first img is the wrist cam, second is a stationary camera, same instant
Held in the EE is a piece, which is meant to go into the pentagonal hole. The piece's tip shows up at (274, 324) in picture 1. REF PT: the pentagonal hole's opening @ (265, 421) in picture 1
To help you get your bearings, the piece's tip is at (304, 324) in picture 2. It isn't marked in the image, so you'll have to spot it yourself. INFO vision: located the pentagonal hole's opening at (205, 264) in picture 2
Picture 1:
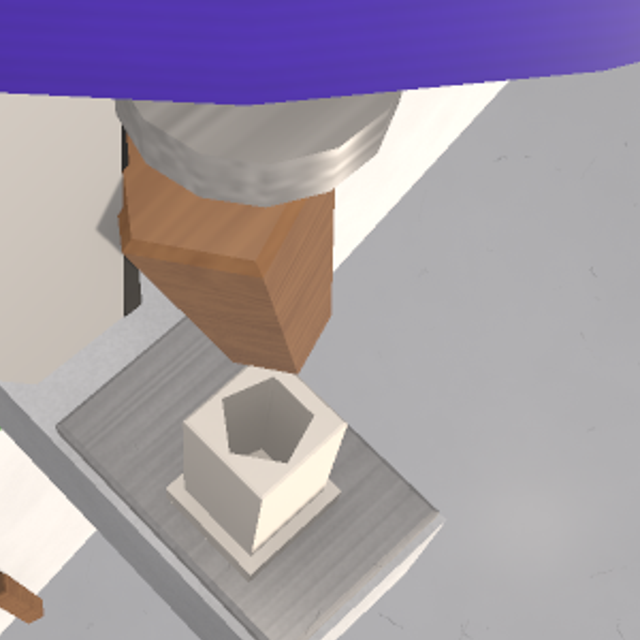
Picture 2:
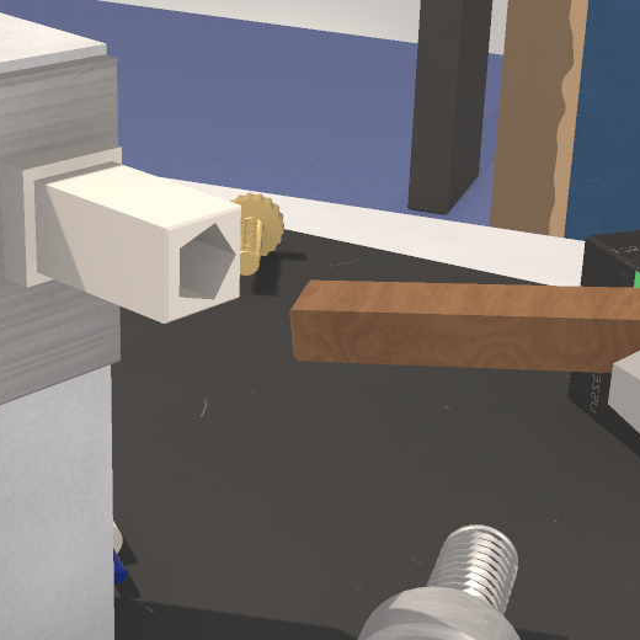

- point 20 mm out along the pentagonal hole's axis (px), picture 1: (276, 354)
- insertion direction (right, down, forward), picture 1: [0.00, 0.29, 0.96]
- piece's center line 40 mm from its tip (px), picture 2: (578, 333)
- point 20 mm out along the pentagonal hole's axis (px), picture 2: (306, 302)
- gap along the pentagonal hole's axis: 21.5 mm
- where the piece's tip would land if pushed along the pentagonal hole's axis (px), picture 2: (195, 283)
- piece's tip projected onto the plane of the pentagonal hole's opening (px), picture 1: (262, 399)

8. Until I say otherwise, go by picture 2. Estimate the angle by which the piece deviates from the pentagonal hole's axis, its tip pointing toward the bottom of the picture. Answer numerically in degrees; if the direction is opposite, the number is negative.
17

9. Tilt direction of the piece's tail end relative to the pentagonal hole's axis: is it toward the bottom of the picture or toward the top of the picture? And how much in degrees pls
up, 17°

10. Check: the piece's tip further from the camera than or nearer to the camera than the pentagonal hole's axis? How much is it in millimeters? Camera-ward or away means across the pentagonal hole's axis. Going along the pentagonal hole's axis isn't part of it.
nearer, 0.5 mm

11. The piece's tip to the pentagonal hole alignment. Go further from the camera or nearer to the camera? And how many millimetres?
further, 0.5 mm

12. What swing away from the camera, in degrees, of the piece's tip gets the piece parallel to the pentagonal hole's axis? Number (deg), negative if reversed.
12
